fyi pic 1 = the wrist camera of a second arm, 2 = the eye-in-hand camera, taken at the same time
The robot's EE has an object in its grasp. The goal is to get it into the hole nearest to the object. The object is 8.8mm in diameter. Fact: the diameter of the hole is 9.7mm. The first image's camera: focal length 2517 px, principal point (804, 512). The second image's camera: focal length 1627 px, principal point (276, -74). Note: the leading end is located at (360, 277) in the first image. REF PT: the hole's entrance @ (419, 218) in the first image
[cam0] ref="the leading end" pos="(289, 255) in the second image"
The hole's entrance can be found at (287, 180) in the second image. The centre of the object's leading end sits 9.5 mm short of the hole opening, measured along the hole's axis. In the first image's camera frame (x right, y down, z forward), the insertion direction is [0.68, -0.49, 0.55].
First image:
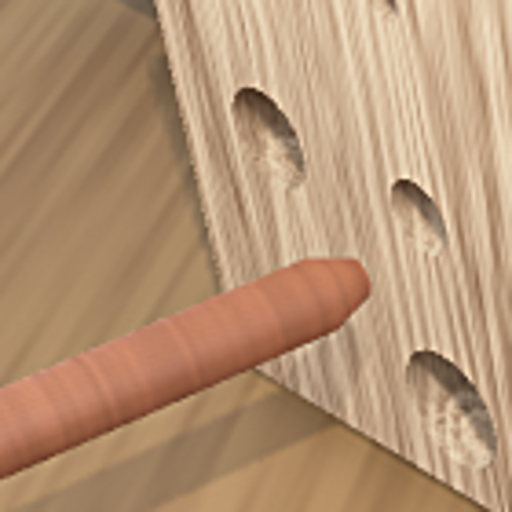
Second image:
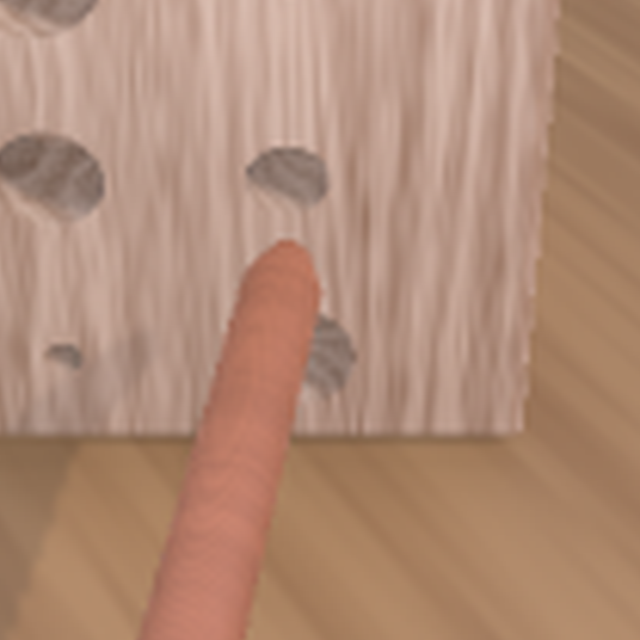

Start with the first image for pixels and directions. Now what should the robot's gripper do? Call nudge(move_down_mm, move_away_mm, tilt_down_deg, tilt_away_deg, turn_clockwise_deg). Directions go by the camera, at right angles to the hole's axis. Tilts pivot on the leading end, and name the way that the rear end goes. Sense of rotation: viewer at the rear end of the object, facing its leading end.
nudge(-2.5, -1.6, 6, -8, 0)
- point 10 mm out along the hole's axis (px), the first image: (351, 256)
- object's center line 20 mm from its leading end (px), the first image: (202, 346)
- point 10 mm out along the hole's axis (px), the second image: (286, 238)
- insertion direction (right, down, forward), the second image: [0.01, -0.50, 0.87]
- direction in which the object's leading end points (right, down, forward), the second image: [0.18, -0.50, 0.85]
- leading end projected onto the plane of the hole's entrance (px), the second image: (290, 200)
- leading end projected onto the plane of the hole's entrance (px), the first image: (424, 240)
